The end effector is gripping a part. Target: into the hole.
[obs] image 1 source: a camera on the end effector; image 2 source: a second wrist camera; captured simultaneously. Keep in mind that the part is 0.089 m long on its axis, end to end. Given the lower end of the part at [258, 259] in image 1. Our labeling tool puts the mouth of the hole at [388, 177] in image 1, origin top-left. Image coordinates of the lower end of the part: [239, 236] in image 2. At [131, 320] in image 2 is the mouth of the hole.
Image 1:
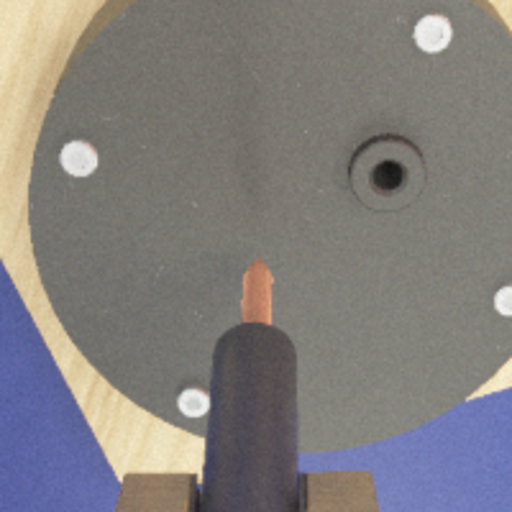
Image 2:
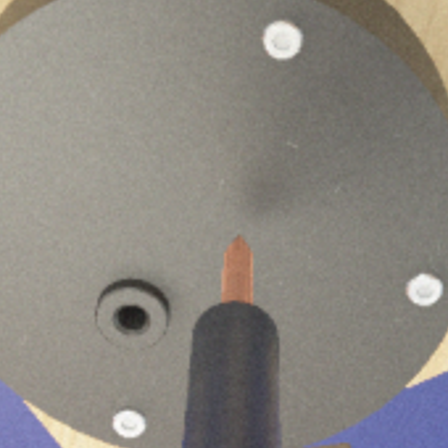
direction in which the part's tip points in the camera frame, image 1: [-0.02, -0.56, 0.83]
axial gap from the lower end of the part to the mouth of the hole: 1.4 mm
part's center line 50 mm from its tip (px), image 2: [233, 396]
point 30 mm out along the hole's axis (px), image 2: [111, 417]
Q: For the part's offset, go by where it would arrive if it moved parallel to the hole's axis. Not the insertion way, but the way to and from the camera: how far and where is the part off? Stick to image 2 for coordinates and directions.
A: 21.7 mm too close to the camera
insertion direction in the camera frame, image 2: [0.01, -0.59, 0.81]
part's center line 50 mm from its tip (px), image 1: [252, 414]
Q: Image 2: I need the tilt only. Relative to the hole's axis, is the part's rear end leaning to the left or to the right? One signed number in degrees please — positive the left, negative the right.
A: -1
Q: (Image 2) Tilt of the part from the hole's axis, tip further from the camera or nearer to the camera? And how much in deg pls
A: further, 2°
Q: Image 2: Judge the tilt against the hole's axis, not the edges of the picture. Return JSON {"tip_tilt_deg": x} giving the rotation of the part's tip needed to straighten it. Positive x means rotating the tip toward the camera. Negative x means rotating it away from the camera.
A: {"tip_tilt_deg": 2}
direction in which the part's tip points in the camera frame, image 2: [-0.02, -0.56, 0.83]
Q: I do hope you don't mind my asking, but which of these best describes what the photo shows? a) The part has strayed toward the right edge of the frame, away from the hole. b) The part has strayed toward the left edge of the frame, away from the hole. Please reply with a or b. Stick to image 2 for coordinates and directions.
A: a
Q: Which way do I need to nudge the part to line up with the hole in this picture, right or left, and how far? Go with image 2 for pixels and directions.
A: Left, 16.8 mm
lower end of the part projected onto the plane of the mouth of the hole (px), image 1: [258, 255]
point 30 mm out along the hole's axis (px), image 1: [407, 250]
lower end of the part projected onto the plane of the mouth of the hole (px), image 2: [239, 232]
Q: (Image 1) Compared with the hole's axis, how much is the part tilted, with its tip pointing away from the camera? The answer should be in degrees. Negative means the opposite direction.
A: -1
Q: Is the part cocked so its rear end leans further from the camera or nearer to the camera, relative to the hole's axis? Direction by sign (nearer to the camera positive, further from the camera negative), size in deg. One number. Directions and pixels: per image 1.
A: -1
